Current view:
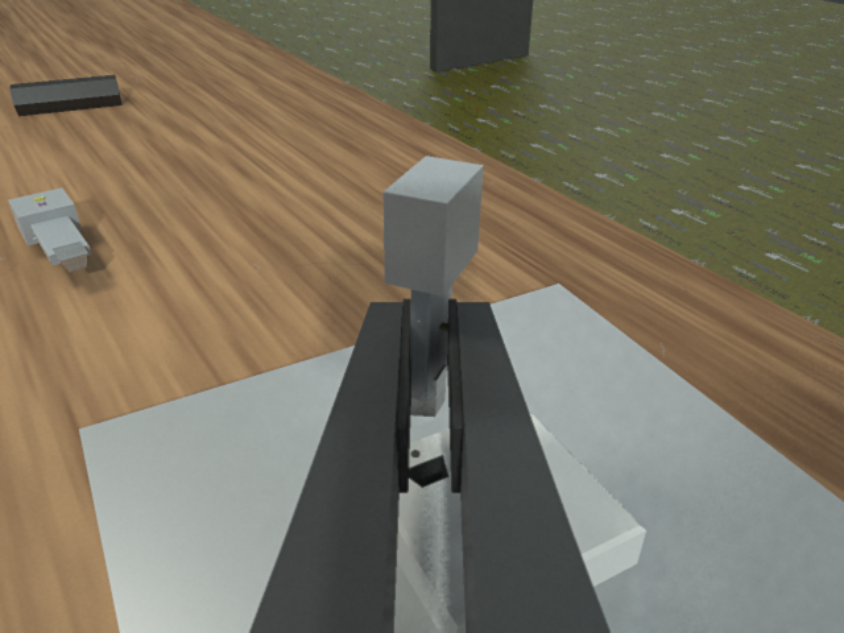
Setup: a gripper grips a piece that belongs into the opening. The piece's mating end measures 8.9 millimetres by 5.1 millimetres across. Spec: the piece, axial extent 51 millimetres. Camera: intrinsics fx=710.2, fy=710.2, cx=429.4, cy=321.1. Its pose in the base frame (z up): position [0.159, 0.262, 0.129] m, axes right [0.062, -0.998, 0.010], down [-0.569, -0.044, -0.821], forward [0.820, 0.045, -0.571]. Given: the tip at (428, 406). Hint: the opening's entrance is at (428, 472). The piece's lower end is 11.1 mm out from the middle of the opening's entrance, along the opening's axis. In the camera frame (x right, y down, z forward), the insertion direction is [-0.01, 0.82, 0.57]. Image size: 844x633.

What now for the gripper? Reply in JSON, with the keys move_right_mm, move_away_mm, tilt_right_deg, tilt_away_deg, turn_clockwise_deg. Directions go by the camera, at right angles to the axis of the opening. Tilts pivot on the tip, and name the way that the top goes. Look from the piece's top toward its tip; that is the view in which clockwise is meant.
{"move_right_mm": 0.1, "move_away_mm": -8.2, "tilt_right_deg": -1, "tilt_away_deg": -2, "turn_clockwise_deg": 39}
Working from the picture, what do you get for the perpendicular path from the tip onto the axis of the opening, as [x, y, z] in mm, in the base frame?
[-8.2, -0.5, 0.0]
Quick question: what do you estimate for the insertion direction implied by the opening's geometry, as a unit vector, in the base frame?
[0.00, 0.00, -1.00]
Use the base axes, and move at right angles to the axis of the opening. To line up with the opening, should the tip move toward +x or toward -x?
-x
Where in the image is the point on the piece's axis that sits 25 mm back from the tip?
(431, 305)
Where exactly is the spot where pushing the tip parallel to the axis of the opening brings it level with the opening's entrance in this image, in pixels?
(428, 444)
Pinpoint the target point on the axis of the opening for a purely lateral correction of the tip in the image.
(429, 433)
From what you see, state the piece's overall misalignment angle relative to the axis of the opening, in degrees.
2°
